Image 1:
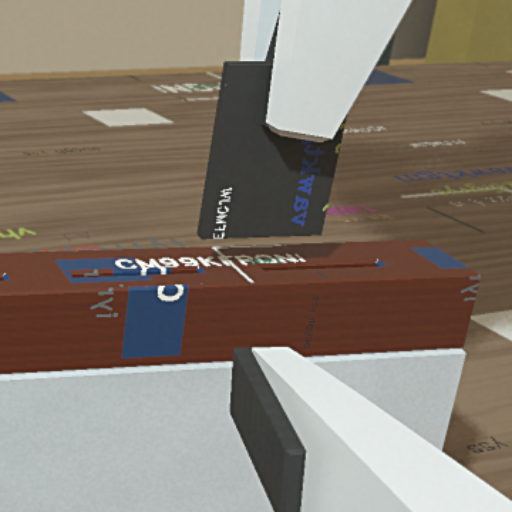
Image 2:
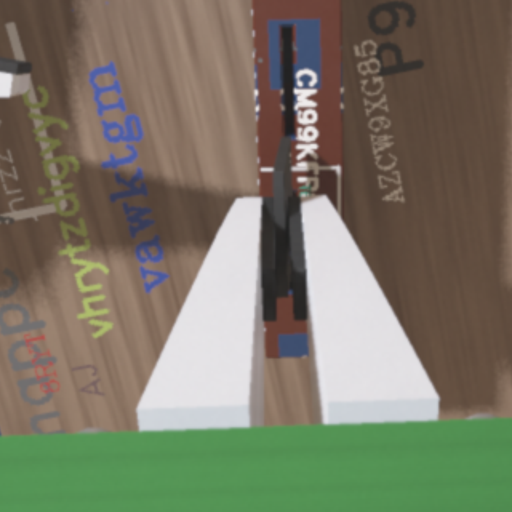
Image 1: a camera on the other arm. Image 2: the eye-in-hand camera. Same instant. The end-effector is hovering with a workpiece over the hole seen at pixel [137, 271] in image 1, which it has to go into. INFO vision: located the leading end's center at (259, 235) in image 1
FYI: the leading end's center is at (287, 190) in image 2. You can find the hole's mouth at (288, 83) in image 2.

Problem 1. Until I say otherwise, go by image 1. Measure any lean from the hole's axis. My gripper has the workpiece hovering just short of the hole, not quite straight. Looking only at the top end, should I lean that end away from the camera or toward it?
Away from the camera.
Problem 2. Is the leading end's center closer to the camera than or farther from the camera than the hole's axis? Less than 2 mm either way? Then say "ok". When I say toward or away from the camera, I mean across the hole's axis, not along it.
farther
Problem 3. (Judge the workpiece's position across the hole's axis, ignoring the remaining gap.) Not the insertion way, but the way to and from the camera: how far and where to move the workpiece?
9 mm closer to the camera
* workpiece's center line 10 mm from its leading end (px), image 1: (269, 184)
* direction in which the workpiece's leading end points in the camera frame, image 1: [-0.06, 0.88, 0.46]
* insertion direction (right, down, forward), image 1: [-0.05, 0.91, 0.41]
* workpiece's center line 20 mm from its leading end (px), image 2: (283, 216)
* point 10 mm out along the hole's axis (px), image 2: (289, 89)
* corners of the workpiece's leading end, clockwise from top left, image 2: (281, 136), (290, 136), (294, 242), (284, 242)
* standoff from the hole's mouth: 7 mm
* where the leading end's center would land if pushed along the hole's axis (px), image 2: (287, 182)
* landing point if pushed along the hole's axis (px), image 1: (254, 269)
